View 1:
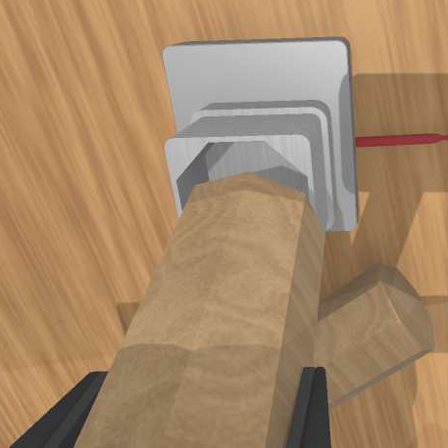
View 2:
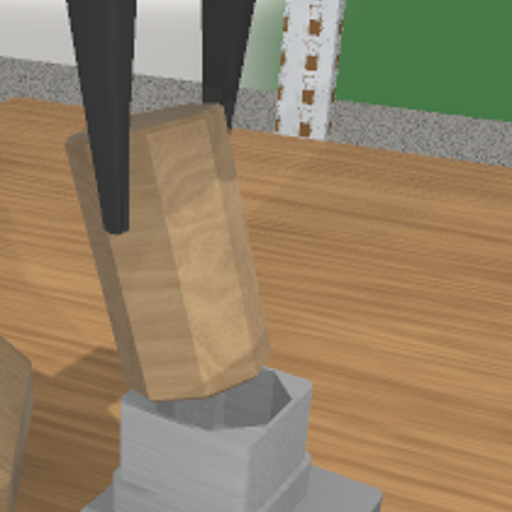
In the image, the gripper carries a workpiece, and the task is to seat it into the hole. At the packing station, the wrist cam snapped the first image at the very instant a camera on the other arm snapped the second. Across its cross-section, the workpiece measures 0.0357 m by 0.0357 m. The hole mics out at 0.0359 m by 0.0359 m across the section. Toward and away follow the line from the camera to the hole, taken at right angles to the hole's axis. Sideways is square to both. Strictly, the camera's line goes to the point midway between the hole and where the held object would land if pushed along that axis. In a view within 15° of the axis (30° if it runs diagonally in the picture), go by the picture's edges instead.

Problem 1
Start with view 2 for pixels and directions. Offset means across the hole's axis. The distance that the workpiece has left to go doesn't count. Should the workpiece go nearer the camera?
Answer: No
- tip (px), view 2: x=199, y=372
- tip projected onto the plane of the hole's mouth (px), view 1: x=259, y=216
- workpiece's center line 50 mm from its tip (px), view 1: x=204, y=407
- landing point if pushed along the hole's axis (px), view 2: x=199, y=392

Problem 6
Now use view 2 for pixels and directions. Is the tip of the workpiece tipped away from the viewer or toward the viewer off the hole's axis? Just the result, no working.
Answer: toward

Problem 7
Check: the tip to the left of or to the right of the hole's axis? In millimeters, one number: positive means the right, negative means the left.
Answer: -5.2

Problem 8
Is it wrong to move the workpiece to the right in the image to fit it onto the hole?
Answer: No
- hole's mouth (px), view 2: x=218, y=391

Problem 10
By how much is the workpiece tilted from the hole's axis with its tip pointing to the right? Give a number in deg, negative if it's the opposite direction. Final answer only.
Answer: +15
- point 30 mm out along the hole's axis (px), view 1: x=209, y=258
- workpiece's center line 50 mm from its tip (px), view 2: x=157, y=184
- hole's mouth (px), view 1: x=245, y=203
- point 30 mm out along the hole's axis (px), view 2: x=224, y=287
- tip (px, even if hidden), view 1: x=253, y=226
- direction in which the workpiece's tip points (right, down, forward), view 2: [0.21, 0.91, 0.35]

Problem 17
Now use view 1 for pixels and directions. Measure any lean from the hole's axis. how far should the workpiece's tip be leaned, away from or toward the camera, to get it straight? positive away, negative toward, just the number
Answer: +13°

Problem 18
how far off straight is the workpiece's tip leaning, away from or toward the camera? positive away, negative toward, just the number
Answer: -13°
